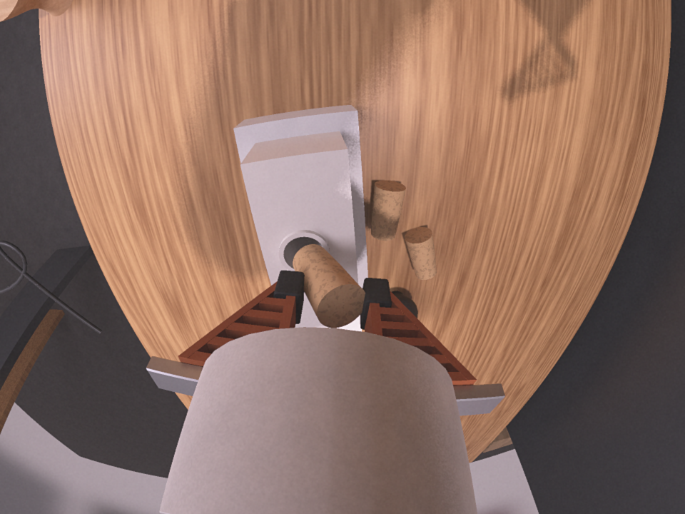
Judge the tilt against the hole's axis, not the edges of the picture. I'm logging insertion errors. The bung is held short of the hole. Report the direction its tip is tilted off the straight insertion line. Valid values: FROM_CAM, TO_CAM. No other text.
FROM_CAM
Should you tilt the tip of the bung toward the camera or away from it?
toward
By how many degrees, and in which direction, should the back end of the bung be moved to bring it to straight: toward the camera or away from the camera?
5°, away from the camera
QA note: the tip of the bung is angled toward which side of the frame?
Left
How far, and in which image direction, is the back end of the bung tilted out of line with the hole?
19° to the right
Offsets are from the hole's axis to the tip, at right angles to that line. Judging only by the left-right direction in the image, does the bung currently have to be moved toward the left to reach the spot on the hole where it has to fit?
Yes
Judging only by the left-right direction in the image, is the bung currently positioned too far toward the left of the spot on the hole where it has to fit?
No
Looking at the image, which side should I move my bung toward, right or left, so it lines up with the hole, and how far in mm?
Left, 3.0 mm
